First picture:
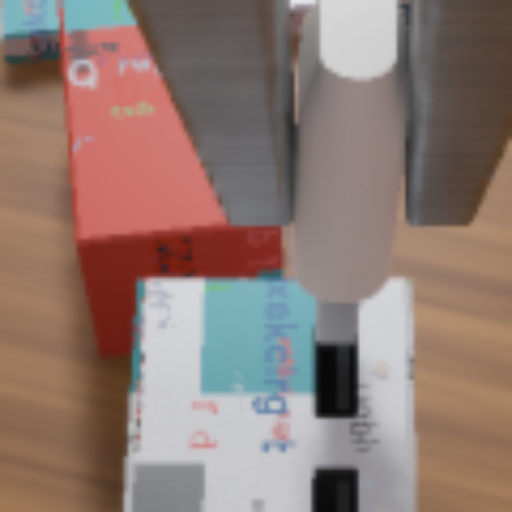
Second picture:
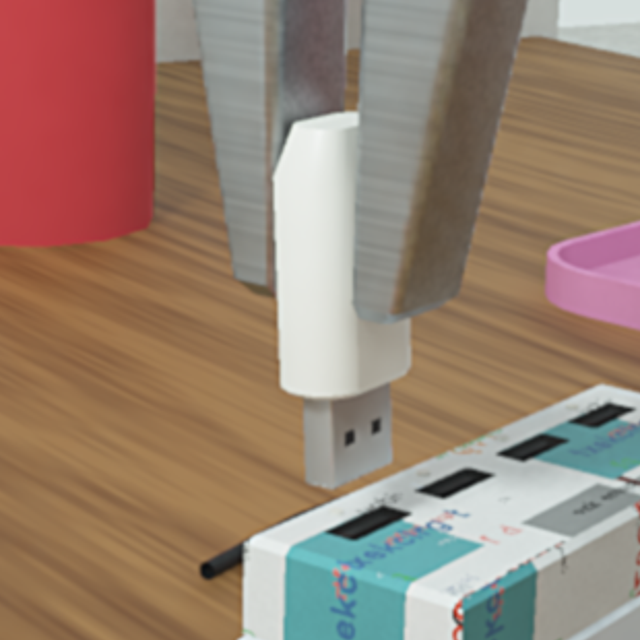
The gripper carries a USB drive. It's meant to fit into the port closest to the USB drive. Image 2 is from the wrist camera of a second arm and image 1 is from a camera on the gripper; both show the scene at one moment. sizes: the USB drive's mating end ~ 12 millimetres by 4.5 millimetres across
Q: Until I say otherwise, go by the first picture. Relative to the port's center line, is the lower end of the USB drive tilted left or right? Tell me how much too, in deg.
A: 3 deg left
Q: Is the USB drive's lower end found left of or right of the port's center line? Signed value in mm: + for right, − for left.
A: +0.1
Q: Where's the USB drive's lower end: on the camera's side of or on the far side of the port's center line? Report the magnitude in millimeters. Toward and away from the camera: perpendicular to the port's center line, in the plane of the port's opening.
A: 4.4 mm to the far side
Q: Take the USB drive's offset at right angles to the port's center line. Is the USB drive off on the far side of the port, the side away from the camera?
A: Yes
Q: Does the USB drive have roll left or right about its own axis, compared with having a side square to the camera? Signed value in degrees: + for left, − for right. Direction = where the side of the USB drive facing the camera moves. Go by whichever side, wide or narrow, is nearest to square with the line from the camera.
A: -4
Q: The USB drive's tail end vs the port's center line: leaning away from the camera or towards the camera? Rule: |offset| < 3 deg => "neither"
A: neither
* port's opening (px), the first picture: (335, 370)
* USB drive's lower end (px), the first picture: (336, 300)
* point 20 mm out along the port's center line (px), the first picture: (334, 270)
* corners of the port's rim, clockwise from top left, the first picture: (314, 323), (357, 323), (358, 417), (313, 417)
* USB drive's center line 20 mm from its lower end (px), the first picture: (345, 188)
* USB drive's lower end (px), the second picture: (349, 473)
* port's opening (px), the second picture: (369, 522)
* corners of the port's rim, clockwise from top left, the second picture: (322, 532), (383, 504), (415, 513), (354, 541)
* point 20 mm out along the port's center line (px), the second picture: (374, 371)
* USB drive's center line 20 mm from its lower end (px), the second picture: (345, 316)
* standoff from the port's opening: 7.8 mm
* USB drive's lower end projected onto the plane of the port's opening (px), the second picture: (347, 532)
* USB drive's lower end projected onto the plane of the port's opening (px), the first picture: (336, 337)
